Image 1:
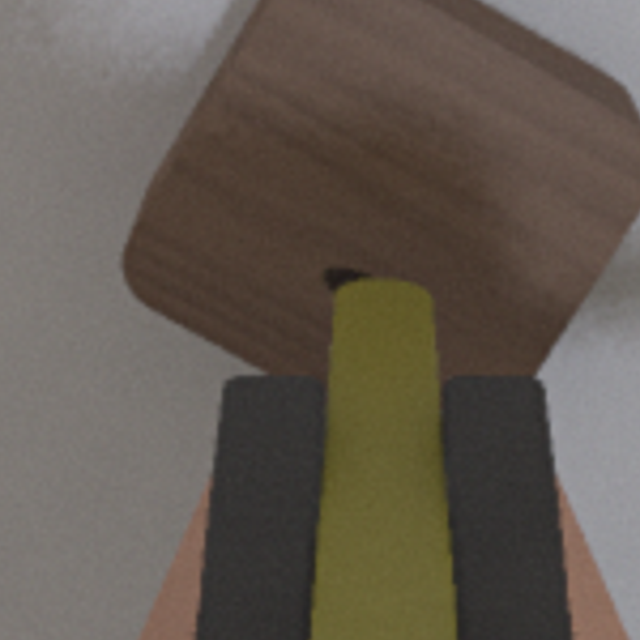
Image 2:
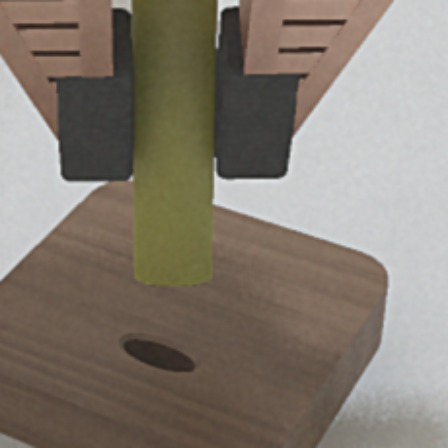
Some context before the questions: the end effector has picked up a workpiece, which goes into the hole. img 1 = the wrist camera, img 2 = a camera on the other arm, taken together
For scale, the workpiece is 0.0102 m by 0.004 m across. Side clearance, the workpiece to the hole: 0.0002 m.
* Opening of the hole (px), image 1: [366, 298]
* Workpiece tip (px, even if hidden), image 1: [383, 295]
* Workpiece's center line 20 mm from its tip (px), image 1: [383, 427]
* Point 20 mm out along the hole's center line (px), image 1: [363, 435]
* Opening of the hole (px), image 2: [159, 352]
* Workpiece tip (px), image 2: [172, 279]
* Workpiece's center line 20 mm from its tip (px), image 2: [173, 147]
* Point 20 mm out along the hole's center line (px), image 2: [159, 230]
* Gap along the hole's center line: 8 mm
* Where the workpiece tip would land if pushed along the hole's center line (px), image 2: [172, 323]
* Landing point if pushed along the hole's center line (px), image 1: [383, 251]

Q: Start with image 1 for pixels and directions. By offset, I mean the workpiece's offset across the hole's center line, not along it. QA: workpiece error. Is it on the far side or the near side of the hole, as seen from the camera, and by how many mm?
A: Near side, 6 mm

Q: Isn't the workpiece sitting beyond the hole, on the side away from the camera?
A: No

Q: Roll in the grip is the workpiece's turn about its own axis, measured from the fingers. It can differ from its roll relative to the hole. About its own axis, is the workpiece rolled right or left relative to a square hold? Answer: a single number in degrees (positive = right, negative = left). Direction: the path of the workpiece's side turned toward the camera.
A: 3

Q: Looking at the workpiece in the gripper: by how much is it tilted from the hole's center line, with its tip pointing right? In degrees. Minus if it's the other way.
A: 0

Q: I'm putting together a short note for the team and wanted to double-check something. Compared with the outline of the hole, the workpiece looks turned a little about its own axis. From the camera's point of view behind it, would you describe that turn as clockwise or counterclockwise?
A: Counterclockwise

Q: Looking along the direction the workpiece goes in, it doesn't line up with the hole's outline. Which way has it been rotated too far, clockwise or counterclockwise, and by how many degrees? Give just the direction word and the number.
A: counterclockwise 28

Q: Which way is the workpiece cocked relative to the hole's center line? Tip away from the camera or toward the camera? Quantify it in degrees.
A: Away, 4°
